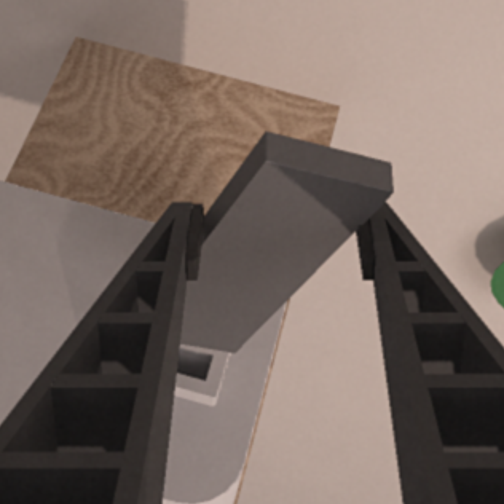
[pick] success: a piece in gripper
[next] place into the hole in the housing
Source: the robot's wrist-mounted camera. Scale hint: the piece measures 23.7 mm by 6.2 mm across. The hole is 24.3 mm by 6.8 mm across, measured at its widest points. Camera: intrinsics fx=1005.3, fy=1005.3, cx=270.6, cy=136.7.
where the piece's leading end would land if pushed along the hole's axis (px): (182, 361)
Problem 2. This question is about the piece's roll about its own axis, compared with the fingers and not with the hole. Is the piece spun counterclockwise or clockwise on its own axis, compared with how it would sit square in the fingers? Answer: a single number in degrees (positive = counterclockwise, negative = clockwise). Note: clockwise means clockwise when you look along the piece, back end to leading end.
0
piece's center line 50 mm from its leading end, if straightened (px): (197, 216)
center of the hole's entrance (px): (160, 354)
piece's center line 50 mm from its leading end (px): (274, 227)
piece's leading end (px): (185, 332)
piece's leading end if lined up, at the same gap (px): (161, 325)
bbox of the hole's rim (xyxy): [106, 327, 213, 381]
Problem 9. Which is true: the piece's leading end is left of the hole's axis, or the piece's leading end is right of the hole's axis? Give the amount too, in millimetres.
right, 5.3 mm
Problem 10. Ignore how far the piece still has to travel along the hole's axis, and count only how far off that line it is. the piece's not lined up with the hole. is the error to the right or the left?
to the right
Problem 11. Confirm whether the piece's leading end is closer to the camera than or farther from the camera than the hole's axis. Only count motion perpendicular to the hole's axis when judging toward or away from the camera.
closer
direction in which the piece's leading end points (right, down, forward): [-0.39, 0.53, 0.75]
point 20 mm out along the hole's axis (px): (162, 317)
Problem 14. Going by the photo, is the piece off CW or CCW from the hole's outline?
It's off 14° CCW.
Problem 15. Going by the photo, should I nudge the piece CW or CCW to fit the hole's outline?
Nudge it 14° CW.
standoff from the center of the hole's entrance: 16.1 mm
